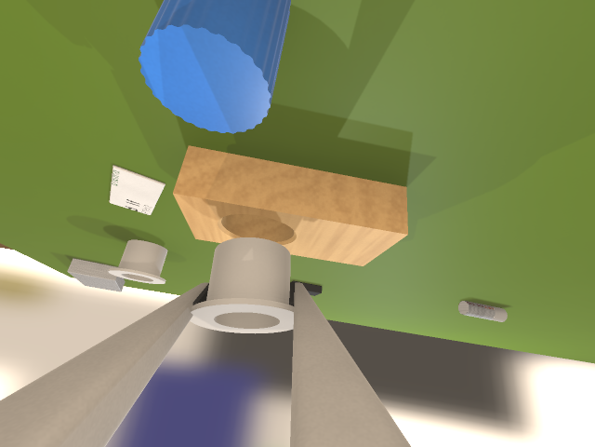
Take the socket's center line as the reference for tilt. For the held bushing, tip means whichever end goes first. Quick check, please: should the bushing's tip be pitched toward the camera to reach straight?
Yes
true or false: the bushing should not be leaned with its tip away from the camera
true
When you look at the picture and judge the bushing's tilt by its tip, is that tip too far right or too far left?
The tip is too far left.
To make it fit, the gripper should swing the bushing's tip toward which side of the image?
Right
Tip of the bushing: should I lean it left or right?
Right.
